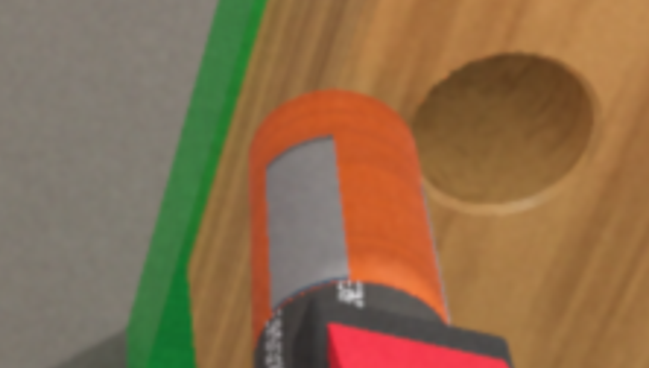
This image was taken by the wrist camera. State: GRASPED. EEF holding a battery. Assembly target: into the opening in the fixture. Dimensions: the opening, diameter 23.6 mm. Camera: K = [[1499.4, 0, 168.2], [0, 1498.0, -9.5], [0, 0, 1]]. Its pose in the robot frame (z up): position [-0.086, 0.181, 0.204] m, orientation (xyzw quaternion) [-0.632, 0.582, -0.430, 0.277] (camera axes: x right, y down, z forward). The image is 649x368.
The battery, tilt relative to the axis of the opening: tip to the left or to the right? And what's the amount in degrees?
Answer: right, 4°

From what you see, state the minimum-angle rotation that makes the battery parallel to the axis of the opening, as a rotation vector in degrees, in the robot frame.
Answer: [0, -1, 5]

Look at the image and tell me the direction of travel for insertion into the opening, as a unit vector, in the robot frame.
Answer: [1.00, 0.00, 0.00]

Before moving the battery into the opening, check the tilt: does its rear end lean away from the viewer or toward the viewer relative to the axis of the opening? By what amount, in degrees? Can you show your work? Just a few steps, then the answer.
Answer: Tip at [331, 159]
20 mm back along its center line: [342, 258]
If it were straight, that would be at [356, 263]
The difference has a component of 7.9 px toward the viewer
At about 6.78 px/mm, that's 7.9 / 6.78 = 1.2 mm
Its rear end leans asin(1.2 / 20) = 3° that way, so its tip points away from the viewer
Answer: toward, 3°

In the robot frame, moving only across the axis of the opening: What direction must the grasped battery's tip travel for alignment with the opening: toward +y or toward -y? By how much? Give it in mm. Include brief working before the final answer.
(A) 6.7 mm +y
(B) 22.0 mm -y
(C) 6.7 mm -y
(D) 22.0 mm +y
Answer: Move to the right ≈ 21.4 mm, along [0.00, -0.85, 0.53]
Move away from the viewer ≈ 7.1 mm, along [0.00, -0.53, -0.85]
y: 21.4 × -0.85 + 7.1 × -0.53 = -22.0 mm
Answer: B

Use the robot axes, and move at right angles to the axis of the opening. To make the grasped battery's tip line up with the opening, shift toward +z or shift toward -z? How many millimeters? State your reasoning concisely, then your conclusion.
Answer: Move to the right ≈ 21.4 mm, along [0.00, -0.85, 0.53]
Move away from the viewer ≈ 7.1 mm, along [0.00, -0.53, -0.85]
z: 21.4 × 0.53 + 7.1 × -0.85 = 5.3 mm
Answer: +z, 5.3 mm
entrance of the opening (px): [503, 136]
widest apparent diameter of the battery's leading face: 168 px
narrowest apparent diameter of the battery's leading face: 138 px
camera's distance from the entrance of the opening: 19.7 cm
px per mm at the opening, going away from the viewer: 6.2
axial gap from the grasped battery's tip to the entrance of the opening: 3.5 mm
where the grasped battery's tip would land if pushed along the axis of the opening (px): [328, 142]
